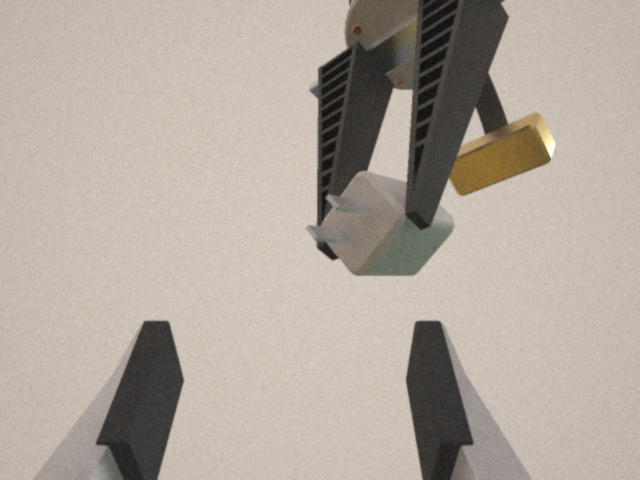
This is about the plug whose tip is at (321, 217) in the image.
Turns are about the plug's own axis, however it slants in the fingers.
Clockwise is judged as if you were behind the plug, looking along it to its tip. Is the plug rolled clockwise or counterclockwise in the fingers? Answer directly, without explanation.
clockwise

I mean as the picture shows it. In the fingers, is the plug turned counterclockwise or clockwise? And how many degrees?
counterclockwise, 31 deg
